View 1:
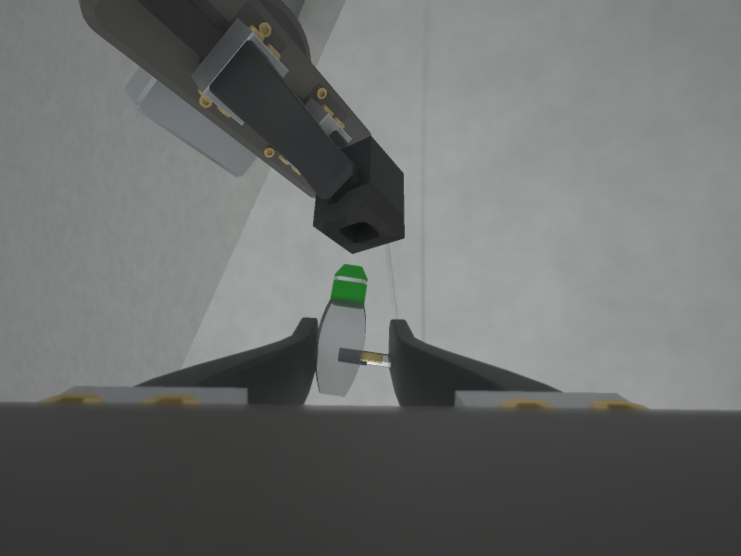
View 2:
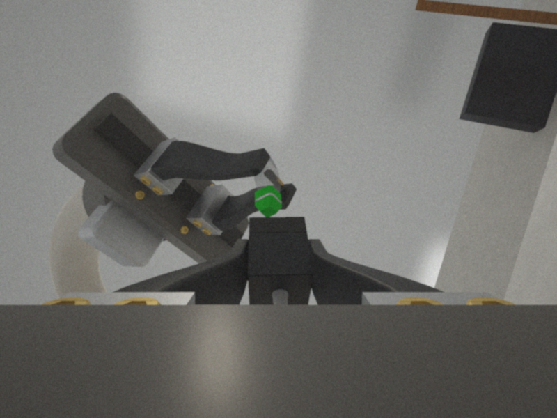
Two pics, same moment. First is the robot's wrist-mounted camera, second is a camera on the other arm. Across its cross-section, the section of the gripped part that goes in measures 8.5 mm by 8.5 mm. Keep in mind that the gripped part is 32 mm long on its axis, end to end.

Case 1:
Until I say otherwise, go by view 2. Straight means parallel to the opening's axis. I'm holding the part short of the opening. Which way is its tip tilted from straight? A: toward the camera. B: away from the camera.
B

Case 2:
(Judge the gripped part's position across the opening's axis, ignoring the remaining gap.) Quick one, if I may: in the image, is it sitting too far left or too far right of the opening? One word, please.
left

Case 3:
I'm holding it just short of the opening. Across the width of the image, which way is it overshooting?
To the left.
